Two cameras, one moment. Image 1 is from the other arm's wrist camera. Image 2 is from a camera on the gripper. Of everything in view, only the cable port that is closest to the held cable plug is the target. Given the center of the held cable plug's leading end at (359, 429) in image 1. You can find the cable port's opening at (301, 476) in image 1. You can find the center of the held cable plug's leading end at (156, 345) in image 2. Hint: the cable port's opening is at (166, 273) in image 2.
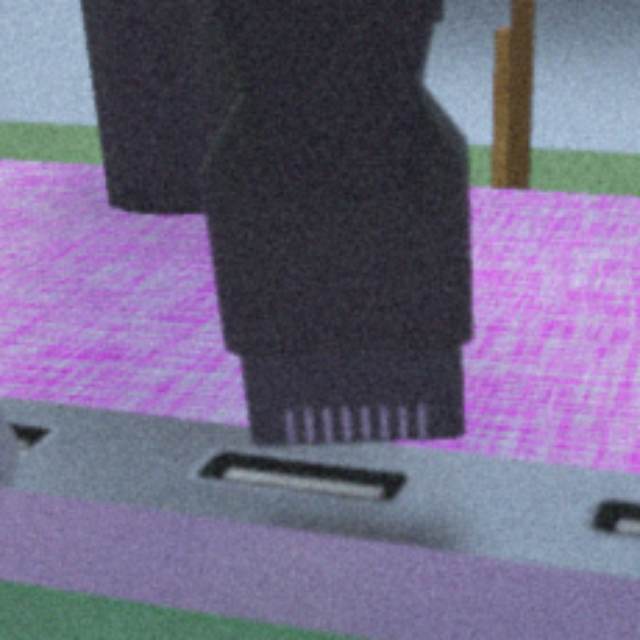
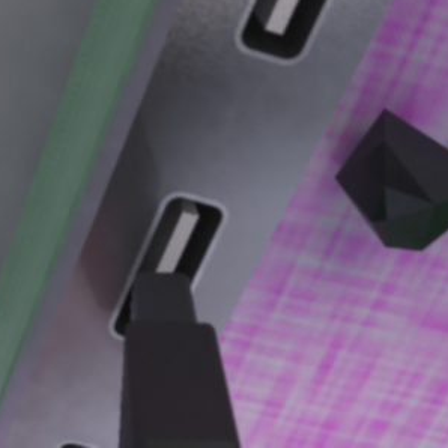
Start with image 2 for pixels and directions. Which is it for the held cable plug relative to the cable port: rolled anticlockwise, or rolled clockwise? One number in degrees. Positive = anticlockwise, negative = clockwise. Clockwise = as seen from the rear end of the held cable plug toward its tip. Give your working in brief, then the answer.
Across its tip, its midline runs from (129, 344) to (183, 346)
Matched to the cable port, that would run from (130, 337) to (182, 352)
So it's rolled about 17° anticlockwise
Final answer: 17

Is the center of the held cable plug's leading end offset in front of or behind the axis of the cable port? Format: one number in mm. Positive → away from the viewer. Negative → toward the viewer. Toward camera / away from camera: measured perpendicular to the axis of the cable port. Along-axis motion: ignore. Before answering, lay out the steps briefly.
Image 2: tip at (156, 345), cable port at (166, 273)
Image 1: tip at (359, 429), cable port at (301, 476)
Let g be the gap along the axis, d the offset away from image 2's camera, and s the offset to the right in image 2
s ≈ -2.8 mm
In image 2 it looks 8.2 mm out along the axis: 0.61 g + 0.8 d + 0.02 s = 8.2
In image 1 it looks 4.4 mm out along the axis: 0.9 g + 0.04 d + 0.43 s = 4.4
Solving: g = 6.0 mm, d = 5.8 mm
Final answer: 5.8

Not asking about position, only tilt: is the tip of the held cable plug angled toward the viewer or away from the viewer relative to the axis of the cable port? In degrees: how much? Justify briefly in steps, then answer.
Tip at (156, 345)
10 mm back along its center line: (163, 404)
If it were straight, that would be at (166, 406)
The difference has a component of 3.0 px toward the viewer
At about 6.77 px/mm, that's 3.0 / 6.77 = 0.4 mm
Its rear end leans asin(0.4 / 10) = 2° that way, so its tip points away from the viewer
Final answer: 2 degrees away

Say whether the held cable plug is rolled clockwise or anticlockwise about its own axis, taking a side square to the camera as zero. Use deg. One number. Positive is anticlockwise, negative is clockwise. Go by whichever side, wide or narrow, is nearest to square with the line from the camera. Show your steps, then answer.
Across its tip, its midline runs from (129, 344) to (183, 346)
Square to the camera, that would run from (129, 347) to (183, 342)
So it's rolled about 9° clockwise
Final answer: -9
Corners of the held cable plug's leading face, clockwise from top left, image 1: (257, 419), (464, 411), (466, 440), (249, 448)
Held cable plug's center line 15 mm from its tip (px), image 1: (347, 286)
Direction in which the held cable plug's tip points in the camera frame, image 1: [0.04, 0.82, 0.56]
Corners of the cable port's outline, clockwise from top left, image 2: (170, 193), (227, 209), (162, 346), (109, 332)
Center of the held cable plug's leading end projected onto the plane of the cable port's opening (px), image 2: (151, 313)
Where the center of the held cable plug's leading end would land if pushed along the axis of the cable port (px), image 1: (361, 482)
